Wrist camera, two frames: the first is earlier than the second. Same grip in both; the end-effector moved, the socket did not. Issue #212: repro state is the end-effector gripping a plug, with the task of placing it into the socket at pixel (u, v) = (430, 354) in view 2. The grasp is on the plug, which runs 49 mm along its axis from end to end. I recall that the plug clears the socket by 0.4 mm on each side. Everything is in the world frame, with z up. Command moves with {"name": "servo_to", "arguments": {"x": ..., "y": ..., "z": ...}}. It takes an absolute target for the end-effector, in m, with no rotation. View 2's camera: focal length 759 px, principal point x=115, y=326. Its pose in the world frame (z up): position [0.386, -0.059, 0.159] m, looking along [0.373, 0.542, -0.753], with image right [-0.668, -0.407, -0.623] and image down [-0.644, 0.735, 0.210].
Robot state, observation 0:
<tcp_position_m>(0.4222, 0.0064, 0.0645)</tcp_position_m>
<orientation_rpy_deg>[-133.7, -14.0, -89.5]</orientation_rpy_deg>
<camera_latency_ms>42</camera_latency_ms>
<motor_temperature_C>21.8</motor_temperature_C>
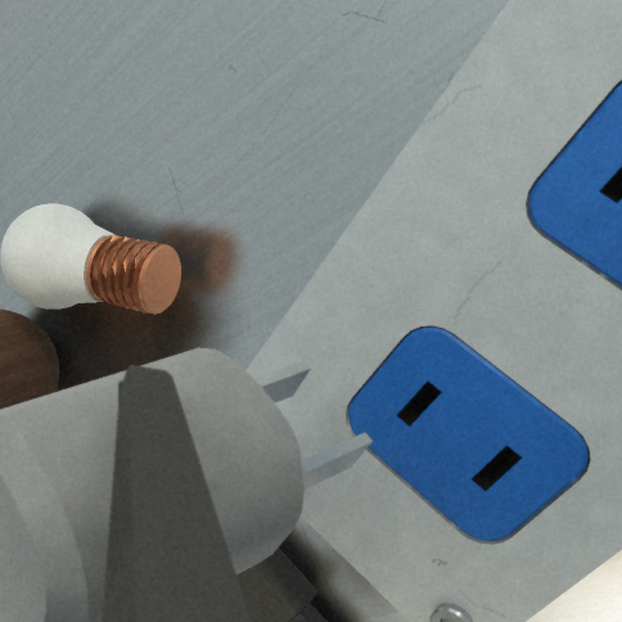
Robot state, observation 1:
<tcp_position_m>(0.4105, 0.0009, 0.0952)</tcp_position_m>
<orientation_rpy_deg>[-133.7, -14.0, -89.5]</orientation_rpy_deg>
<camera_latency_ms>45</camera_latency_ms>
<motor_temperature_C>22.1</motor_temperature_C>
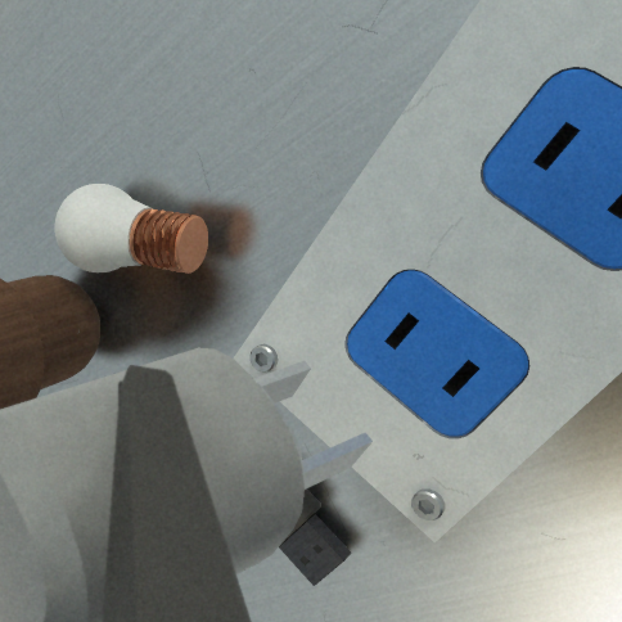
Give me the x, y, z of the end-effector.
(0.4105, 0.0009, 0.0952)
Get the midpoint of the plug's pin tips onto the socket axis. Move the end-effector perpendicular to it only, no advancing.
{"name": "servo_to", "arguments": {"x": 0.4086, "y": 0.0019, "z": 0.0952}}
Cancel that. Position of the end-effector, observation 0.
(0.4222, 0.0064, 0.0645)
